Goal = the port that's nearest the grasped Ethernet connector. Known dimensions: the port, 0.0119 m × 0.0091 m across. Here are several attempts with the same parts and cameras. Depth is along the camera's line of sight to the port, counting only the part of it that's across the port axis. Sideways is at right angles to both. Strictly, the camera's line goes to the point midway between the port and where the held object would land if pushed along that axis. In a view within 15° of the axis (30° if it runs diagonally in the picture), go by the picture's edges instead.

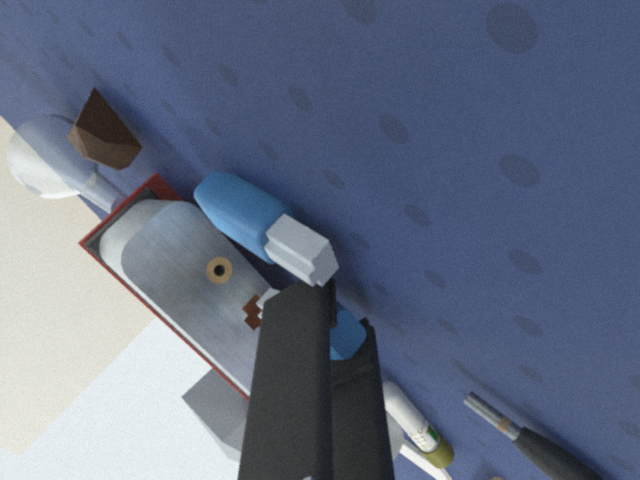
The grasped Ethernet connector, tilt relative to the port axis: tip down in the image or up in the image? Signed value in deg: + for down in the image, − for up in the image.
+1

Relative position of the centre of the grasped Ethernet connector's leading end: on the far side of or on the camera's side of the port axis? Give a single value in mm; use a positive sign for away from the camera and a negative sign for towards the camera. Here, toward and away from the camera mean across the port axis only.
+1

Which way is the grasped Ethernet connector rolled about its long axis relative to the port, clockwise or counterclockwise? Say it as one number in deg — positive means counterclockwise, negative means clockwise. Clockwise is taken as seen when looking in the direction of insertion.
0

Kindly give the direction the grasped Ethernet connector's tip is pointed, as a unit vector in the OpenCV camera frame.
[-0.51, -0.06, 0.86]

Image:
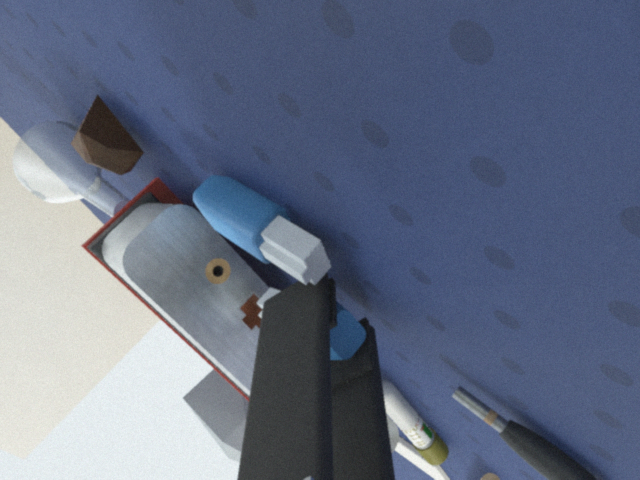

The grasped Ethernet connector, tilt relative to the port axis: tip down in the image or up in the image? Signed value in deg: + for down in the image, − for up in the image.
0

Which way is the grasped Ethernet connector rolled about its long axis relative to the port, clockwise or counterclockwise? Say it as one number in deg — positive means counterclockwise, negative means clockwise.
0

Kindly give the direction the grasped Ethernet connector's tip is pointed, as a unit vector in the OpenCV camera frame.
[-0.51, -0.07, 0.86]

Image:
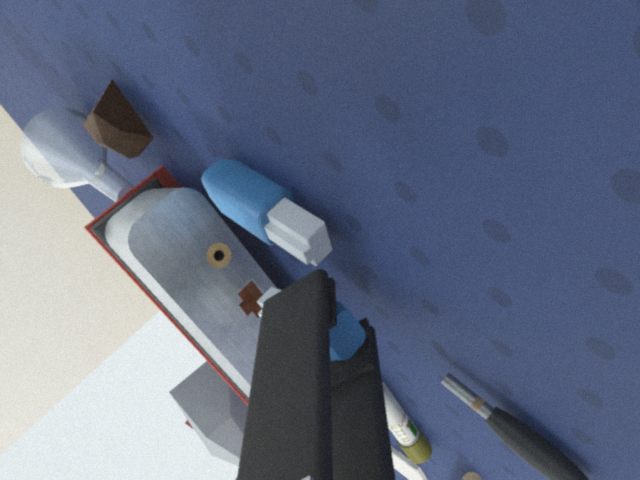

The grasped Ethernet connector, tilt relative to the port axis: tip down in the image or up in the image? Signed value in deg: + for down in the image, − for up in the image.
0

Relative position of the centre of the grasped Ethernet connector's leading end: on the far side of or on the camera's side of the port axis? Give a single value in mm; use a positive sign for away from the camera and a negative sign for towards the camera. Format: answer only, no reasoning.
0

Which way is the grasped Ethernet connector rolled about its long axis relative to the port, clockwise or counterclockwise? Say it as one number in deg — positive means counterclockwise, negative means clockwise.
0

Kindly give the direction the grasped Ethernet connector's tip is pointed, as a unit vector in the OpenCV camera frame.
[-0.51, -0.07, 0.86]

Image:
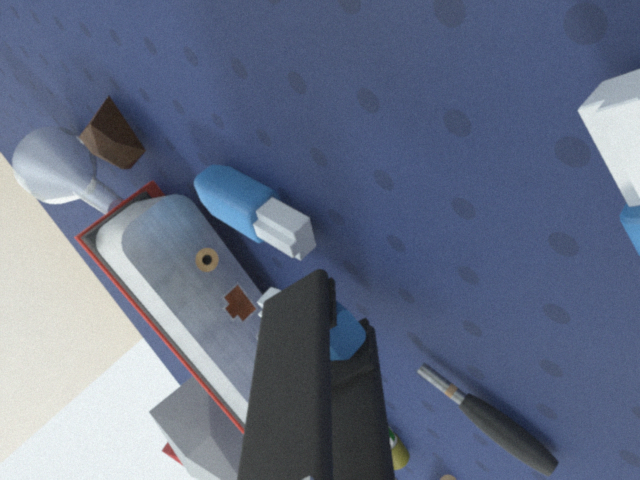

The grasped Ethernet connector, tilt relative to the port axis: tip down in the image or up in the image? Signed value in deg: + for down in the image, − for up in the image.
-4

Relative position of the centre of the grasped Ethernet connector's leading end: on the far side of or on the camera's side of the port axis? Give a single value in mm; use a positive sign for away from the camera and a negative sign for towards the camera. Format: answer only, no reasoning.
0

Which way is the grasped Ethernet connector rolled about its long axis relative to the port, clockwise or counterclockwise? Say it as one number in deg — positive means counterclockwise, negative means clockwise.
+4

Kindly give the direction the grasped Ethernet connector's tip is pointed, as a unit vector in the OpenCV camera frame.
[-0.51, -0.07, 0.86]

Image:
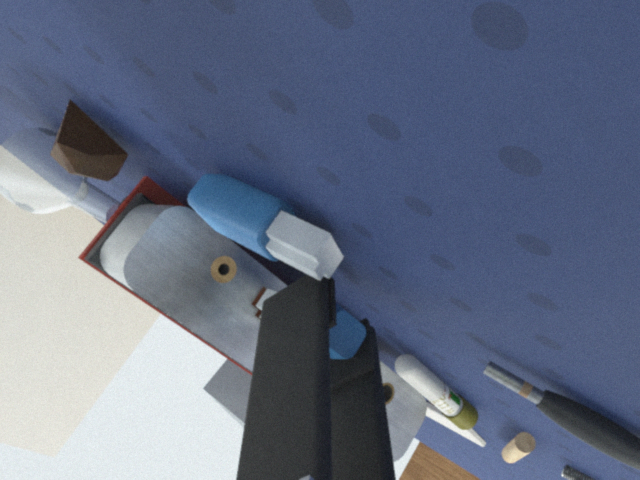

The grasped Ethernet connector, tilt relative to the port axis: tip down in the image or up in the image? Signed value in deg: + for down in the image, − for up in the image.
0

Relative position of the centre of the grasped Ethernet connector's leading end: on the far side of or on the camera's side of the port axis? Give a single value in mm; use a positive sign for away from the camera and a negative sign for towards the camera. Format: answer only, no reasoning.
0

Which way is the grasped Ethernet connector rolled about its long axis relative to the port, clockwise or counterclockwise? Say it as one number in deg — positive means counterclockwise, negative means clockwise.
0

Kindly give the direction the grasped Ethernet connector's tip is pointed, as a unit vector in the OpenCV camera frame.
[-0.51, -0.07, 0.86]

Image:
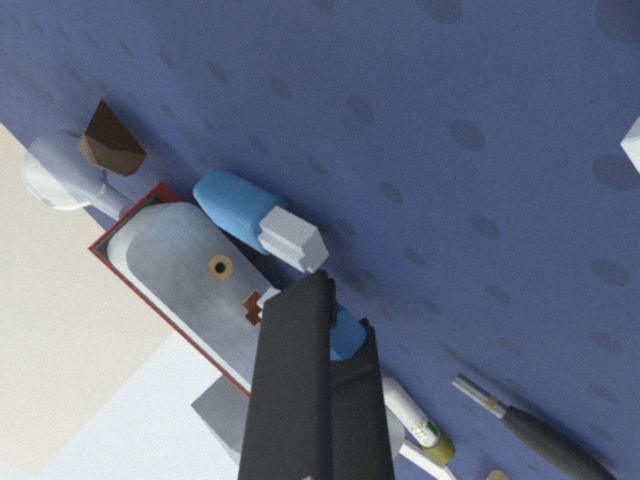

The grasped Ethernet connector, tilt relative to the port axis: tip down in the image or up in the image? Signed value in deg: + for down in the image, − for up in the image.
-1

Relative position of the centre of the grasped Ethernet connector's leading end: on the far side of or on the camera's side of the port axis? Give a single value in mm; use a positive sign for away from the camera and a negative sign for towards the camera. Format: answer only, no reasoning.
-1

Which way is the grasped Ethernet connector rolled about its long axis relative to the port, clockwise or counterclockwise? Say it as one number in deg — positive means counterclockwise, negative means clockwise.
0

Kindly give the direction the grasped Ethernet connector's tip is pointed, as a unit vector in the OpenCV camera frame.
[-0.51, -0.07, 0.86]

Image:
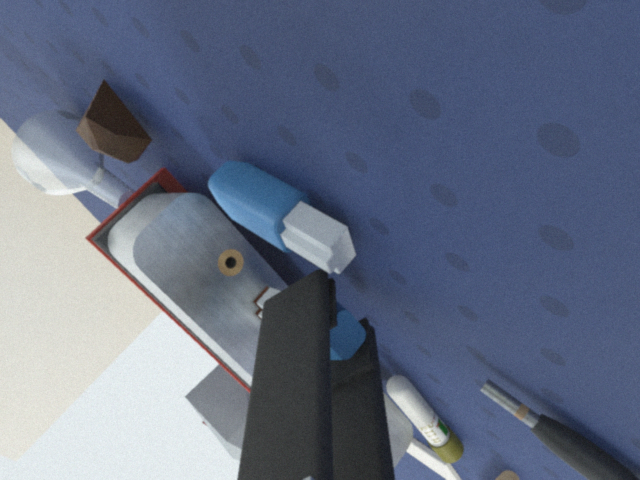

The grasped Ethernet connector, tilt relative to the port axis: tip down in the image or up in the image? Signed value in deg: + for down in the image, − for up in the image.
0

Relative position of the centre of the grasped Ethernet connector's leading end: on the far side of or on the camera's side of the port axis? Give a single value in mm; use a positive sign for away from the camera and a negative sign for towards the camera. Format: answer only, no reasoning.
0

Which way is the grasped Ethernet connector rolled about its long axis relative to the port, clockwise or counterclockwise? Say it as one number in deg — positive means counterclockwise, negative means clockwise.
0

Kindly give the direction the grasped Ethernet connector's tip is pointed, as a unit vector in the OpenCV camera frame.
[-0.51, -0.07, 0.86]

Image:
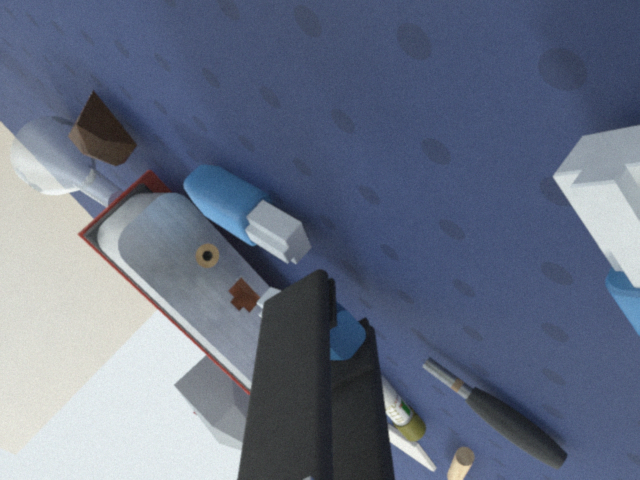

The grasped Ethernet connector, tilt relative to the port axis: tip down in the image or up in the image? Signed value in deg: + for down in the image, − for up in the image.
0

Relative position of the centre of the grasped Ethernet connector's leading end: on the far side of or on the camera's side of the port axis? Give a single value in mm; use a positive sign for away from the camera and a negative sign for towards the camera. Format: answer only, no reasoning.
0

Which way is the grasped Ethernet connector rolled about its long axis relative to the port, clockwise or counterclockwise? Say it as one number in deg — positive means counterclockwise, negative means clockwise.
0

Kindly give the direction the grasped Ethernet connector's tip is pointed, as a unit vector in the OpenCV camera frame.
[-0.51, -0.07, 0.86]
